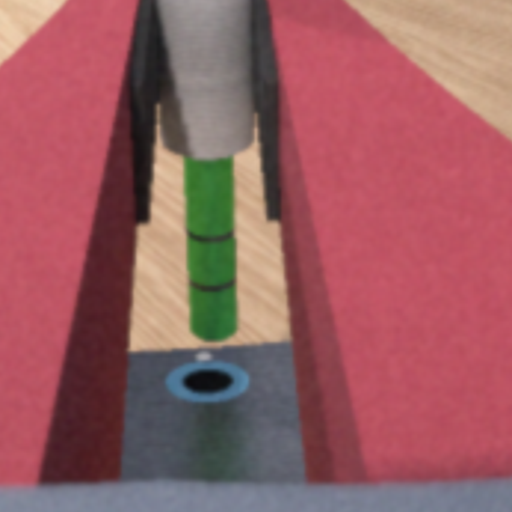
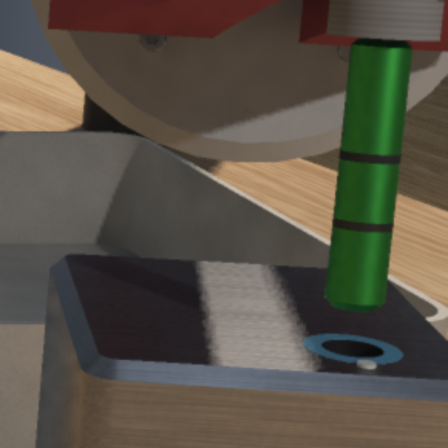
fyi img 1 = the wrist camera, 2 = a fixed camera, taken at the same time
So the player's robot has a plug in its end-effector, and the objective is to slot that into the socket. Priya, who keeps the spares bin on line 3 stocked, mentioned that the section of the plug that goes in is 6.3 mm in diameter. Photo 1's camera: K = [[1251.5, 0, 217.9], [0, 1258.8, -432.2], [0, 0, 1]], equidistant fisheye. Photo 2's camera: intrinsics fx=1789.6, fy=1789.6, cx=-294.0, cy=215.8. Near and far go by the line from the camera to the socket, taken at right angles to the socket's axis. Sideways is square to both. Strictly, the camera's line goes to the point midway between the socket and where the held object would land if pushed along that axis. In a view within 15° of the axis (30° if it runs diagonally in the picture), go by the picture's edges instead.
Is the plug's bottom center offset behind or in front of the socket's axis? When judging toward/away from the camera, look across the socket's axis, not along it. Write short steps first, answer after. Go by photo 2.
Photo 2: bottom at x=353, y=307, socket at x=352, y=348
Photo 1: bottom at x=214, y=333, socket at x=207, y=381
Let g be the gap along the axis, d the offset away from photo 2's camera, and s the offset to the right in photo 2
s ≈ -0.4 mm
In photo 2 it looks 4.5 mm out along the axis: 0.96 g + 0.28 d = 4.5
In photo 1 it looks 6.6 mm out along the axis: 0.85 g - 0.52 d + 0.1 s = 6.6
Solving: g = 5.7 mm, d = -3.5 mm
=> in front
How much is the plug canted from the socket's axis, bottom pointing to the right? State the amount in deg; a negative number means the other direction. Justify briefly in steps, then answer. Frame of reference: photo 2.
Bottom at x=353, y=307
30 mm back along its center line: x=382, y=37
If it were straight, that would be at x=387, y=39
The difference has a component of 4.8 px to the left
At about 9.88 px/mm, that's 4.8 / 9.88 = 0.5 mm
Its rear end leans asin(0.5 / 30) = 1° that way, so its bottom points to the right
=> 1
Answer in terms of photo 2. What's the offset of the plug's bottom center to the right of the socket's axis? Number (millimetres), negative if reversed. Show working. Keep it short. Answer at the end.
Bottom at x=353, y=307, socket at x=352, y=348
Gap along the axis ≈ 5.7 mm
Pushed straight in, it lands at x=347, y=356
Its miss has a component of 3.7 px to the left
Scale that way ≈ 9.45 px/mm
Offset = 3.7 / 9.45 = 0.4 mm
=> -0.4
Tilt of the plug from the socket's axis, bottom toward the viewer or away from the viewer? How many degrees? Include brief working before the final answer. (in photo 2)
Bottom at x=353, y=307
30 mm back along its center line: x=382, y=37
If it were straight, that would be at x=387, y=39
The difference has a component of 3.1 px away from the viewer
At about 1.14 px/mm, that's 3.1 / 1.14 = 2.7 mm
Its rear end leans asin(2.7 / 30) = 5° that way, so its bottom points toward the viewer
=> toward, 5°
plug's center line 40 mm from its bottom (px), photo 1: x=205, y=65
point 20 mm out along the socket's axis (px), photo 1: x=203, y=251
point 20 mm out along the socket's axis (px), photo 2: x=373, y=176
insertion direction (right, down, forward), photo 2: [-0.03, 0.97, 0.24]
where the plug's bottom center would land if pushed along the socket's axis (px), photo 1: x=215, y=369
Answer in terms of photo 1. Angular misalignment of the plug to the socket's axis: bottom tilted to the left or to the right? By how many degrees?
0°
